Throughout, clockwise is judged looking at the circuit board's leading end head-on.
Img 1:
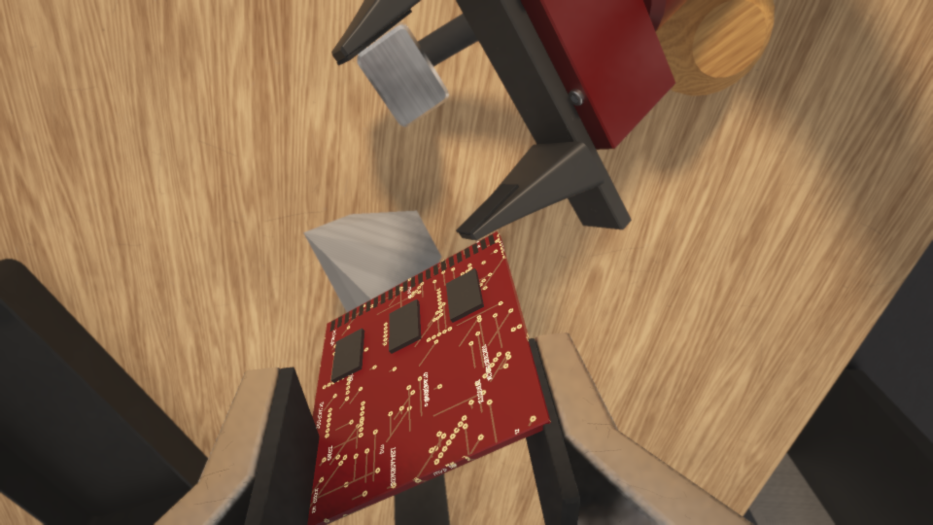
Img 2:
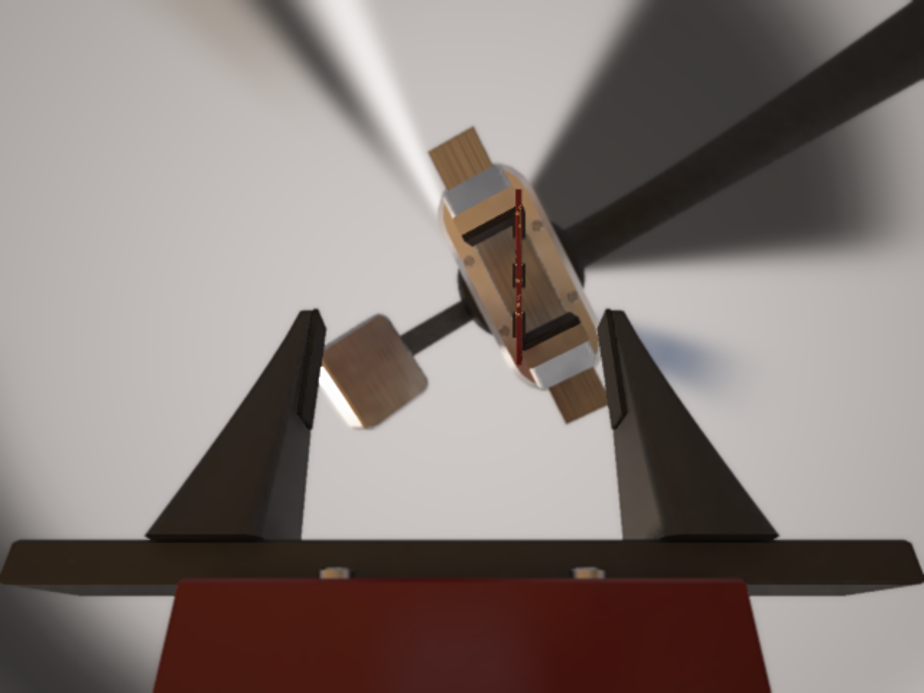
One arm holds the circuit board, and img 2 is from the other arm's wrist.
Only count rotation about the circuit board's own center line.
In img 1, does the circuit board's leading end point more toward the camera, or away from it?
Away
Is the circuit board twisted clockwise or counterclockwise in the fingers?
Clockwise
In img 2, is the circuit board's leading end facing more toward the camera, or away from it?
Toward
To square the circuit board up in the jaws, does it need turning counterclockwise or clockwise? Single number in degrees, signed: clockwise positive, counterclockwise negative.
-26.5
